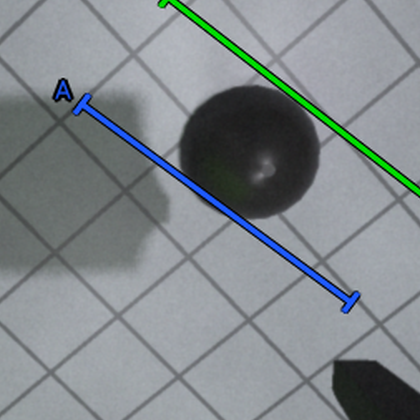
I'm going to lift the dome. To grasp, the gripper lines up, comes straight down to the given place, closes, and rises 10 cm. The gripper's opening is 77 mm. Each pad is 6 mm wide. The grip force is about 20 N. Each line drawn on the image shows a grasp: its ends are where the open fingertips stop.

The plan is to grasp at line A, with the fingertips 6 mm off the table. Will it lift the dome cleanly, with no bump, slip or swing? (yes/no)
no
